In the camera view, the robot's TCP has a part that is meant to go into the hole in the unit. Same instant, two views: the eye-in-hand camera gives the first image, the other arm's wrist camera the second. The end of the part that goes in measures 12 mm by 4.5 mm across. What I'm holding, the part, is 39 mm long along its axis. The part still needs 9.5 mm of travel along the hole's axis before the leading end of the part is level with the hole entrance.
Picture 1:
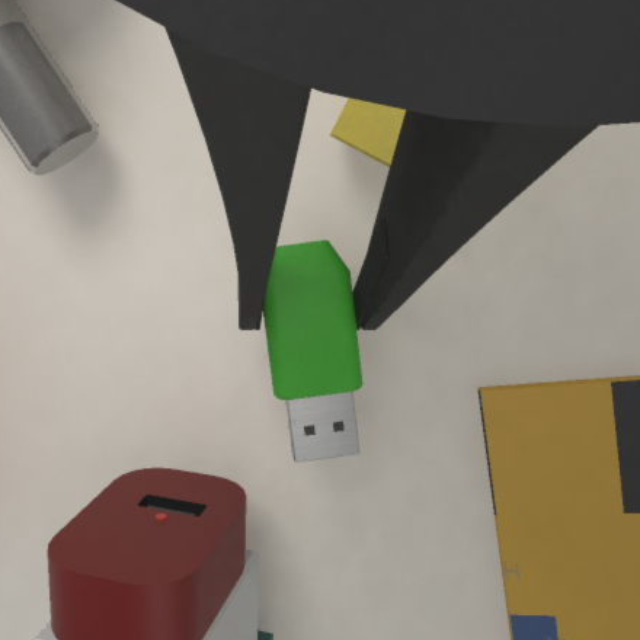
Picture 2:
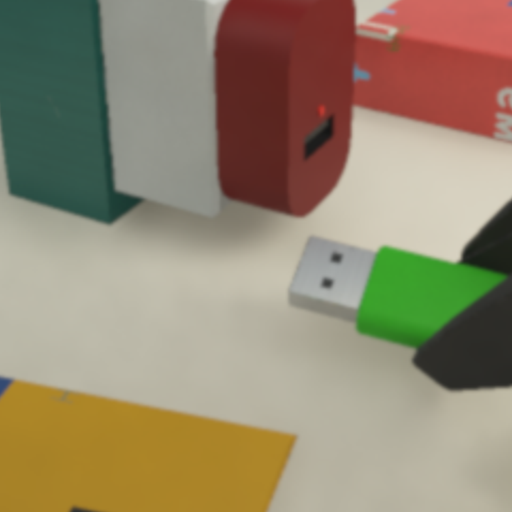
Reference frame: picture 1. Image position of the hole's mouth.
(172, 505)
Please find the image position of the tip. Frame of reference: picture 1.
(325, 455)
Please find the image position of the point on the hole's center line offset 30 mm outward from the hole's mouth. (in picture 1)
(171, 351)
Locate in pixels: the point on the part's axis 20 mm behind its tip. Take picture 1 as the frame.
(313, 349)
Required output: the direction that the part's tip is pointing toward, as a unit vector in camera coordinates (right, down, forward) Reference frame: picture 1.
[0.14, 0.98, 0.13]
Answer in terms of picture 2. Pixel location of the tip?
(299, 269)
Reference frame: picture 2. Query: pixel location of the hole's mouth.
(319, 136)
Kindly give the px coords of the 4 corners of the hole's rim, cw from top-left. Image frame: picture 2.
(304, 137), (334, 112), (333, 136), (303, 162)
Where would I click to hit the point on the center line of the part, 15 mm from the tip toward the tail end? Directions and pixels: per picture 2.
(385, 292)
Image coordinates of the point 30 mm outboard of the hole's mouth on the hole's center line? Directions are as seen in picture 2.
(473, 173)
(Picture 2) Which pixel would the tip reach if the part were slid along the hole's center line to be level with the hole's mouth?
(249, 255)
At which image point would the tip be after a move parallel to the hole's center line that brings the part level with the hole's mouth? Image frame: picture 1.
(323, 502)
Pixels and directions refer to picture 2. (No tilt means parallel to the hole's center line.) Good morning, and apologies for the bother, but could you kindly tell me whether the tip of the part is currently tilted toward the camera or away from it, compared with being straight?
Toward
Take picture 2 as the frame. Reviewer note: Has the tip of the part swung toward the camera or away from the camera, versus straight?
The tip has swung 12° toward the camera.
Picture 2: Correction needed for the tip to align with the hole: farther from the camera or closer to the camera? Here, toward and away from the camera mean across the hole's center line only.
Farther
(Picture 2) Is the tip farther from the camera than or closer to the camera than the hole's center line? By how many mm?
16.0 mm closer
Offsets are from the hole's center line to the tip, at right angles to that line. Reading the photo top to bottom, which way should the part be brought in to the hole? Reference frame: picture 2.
Toward the top
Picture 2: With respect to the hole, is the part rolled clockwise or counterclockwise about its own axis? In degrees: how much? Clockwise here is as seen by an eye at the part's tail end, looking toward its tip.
21 degrees counterclockwise
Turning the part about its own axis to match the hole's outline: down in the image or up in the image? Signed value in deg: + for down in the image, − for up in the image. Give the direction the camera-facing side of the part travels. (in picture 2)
-21
